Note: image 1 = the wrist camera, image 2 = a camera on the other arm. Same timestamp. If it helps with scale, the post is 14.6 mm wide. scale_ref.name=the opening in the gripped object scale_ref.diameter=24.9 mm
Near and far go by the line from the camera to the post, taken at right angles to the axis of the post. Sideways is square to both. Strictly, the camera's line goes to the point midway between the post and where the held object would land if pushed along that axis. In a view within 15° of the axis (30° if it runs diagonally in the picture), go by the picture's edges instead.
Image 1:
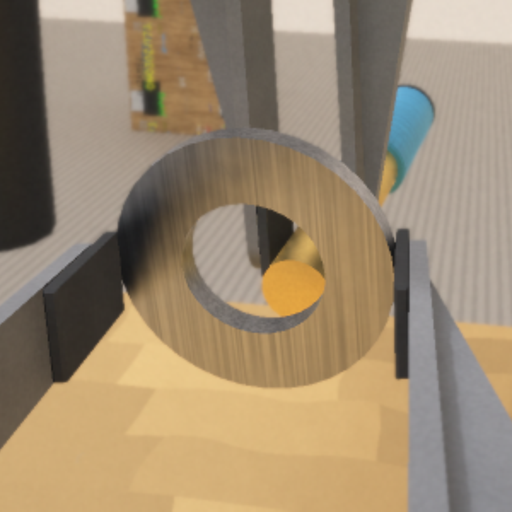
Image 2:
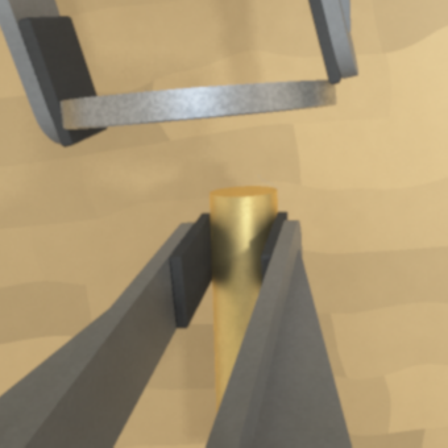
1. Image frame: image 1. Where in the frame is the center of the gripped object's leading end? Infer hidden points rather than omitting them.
[261, 256]
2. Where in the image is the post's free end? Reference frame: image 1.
[295, 291]
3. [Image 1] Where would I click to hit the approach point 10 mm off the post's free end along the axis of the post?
[277, 321]
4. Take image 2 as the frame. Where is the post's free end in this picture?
[243, 191]
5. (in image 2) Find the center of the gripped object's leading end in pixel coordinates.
[208, 116]
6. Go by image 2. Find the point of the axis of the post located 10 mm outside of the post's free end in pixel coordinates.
[242, 145]
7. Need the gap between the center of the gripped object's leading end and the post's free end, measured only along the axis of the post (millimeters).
17 mm
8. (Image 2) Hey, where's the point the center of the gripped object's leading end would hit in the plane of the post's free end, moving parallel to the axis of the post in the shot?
[211, 207]
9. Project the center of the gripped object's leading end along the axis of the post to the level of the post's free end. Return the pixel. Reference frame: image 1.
[296, 209]
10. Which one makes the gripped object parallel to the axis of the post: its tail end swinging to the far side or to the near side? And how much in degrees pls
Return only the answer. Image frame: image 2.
near side, 1°
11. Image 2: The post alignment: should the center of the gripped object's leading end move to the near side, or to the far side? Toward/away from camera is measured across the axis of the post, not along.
far side
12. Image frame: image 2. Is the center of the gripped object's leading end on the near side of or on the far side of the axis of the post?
near side
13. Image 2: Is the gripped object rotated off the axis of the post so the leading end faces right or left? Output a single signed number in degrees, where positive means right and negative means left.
4
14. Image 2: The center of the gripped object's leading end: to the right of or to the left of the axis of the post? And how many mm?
left, 6 mm
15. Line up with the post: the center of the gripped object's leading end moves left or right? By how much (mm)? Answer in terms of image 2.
right, 6 mm
